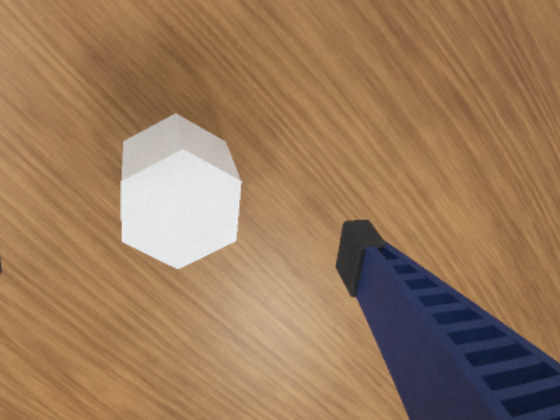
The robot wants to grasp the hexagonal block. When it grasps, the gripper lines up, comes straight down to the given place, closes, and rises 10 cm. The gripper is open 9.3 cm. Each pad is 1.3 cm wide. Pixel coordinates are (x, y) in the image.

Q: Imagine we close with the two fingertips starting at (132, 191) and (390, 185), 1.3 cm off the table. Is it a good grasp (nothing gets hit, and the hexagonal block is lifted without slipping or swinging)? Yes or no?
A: No
